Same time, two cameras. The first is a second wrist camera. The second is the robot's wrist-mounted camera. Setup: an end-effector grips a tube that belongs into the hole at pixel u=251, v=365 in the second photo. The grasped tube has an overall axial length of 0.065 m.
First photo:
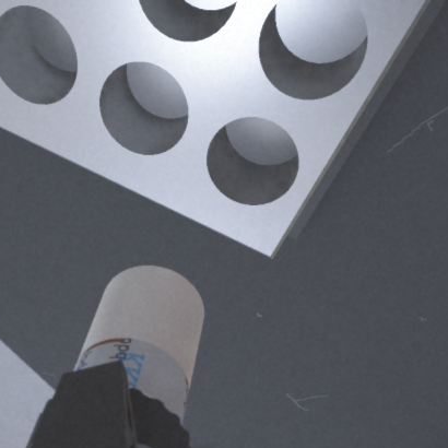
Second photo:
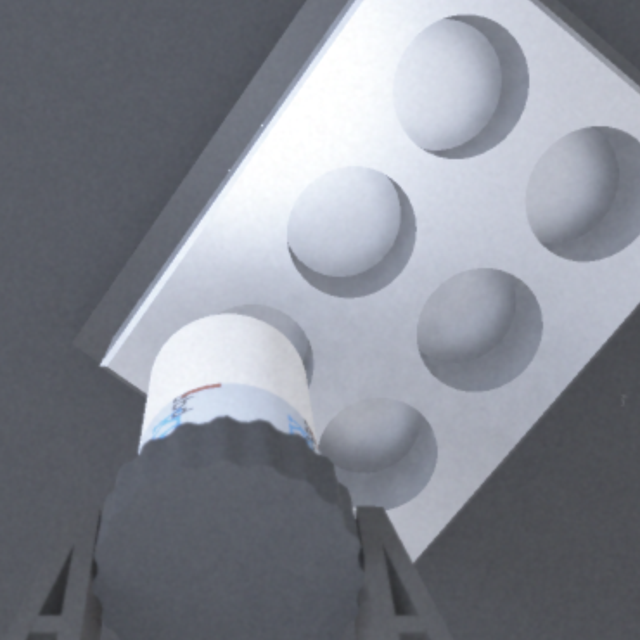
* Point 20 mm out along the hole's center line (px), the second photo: [252, 387]
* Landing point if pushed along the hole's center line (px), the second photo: [232, 307]
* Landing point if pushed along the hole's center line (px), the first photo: [213, 182]
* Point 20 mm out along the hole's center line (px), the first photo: [239, 193]
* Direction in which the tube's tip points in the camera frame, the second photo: [0.00, -0.48, 0.87]
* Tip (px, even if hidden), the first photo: [153, 308]

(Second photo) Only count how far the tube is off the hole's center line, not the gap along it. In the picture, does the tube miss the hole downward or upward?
It misses upward in the picture.

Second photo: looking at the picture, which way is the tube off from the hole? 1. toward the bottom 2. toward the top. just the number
2

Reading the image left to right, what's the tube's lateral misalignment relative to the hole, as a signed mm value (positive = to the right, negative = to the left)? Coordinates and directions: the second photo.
-4.7 mm

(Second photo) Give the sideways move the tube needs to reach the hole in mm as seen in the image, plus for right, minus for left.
+4.7 mm

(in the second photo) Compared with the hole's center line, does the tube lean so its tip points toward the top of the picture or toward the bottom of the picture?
Up

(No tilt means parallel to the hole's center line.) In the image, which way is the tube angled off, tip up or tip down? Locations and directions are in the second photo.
Tip up

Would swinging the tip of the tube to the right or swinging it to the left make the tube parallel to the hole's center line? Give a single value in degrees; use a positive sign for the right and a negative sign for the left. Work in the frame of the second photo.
1
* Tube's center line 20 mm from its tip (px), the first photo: [140, 353]
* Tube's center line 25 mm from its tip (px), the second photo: [228, 447]
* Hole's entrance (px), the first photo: [251, 163]
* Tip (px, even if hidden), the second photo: [228, 387]

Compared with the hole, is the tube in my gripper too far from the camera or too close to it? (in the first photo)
It's too far from the camera.

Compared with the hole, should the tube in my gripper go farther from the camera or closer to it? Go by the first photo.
It should go closer to the camera.

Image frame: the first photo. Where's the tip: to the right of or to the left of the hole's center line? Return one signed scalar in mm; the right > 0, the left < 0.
-9.2

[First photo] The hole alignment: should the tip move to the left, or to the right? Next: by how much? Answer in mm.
Right, 9.2 mm
